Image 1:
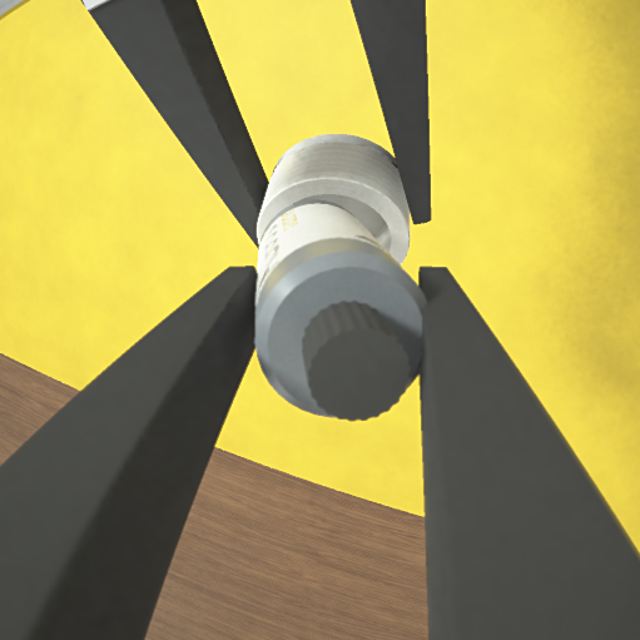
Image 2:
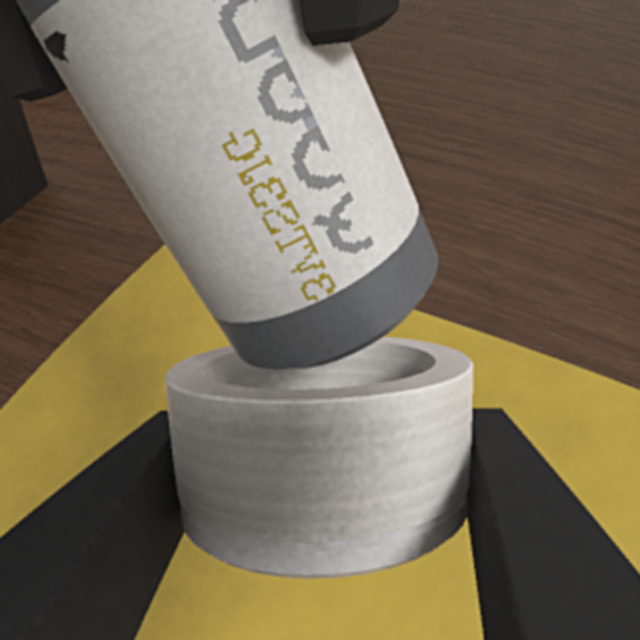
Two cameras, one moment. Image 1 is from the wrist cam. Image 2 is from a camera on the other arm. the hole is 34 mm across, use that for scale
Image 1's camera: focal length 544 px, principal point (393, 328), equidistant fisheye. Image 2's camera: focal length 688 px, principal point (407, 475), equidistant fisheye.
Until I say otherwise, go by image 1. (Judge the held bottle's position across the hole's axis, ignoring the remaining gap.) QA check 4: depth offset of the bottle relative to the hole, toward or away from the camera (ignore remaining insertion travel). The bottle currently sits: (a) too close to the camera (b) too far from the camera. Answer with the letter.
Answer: a
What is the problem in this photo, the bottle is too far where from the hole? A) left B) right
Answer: A
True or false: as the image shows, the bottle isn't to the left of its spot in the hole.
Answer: False
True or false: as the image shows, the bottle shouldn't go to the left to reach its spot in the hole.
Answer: True
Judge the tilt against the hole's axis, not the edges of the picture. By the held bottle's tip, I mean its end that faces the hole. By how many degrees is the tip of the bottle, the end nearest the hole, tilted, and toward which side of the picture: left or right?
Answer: 8° to the left
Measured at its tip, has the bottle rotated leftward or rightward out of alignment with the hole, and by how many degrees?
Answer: Leftward, 8°
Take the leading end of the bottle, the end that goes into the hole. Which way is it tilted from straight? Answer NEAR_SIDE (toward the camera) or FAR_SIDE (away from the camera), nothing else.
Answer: FAR_SIDE
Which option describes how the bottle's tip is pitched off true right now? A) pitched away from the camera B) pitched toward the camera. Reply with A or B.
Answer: A
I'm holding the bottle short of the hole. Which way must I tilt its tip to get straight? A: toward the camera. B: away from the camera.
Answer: A
